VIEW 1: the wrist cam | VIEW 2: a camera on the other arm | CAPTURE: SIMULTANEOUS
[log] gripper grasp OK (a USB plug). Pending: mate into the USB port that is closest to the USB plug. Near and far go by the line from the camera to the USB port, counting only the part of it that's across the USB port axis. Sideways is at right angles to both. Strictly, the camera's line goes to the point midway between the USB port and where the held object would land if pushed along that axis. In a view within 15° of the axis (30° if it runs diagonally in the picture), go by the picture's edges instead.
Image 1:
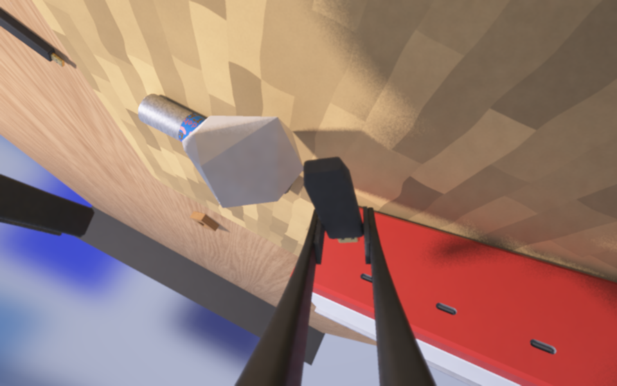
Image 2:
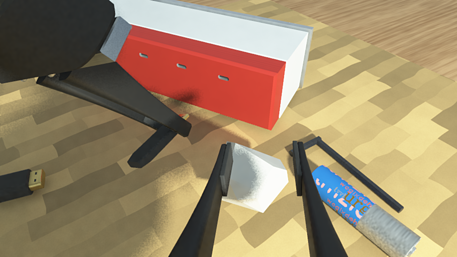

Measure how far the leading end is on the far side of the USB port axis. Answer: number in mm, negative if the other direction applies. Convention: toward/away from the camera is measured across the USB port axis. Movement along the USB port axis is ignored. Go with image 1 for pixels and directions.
-2.2
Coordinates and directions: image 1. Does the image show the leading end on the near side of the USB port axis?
yes
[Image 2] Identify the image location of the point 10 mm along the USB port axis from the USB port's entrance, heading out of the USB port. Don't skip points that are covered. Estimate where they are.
x=217, y=84
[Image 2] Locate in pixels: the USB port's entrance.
x=223, y=78
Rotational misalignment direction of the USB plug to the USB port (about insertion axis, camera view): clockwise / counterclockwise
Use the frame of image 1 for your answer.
counterclockwise
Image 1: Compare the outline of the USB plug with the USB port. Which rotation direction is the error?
Counterclockwise
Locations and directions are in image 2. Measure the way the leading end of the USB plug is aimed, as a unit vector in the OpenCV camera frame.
[0.47, -0.59, 0.66]
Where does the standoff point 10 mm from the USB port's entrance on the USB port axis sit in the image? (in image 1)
x=366, y=271
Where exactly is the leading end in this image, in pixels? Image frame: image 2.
x=184, y=115
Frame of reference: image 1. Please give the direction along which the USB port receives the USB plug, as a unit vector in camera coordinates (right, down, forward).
[0.26, 0.53, 0.80]
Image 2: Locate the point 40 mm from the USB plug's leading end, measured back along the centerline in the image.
x=142, y=156
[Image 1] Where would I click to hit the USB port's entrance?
x=368, y=278
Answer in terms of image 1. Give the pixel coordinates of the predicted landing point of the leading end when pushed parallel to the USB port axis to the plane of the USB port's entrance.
x=366, y=283
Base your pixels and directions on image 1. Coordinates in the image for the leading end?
x=348, y=239
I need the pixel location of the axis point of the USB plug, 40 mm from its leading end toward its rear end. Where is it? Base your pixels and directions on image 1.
x=327, y=179
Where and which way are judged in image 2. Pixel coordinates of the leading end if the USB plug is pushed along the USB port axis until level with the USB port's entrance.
x=223, y=74
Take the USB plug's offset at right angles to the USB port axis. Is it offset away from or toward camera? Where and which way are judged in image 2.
Toward
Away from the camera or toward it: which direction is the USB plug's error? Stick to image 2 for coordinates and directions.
Toward the camera.
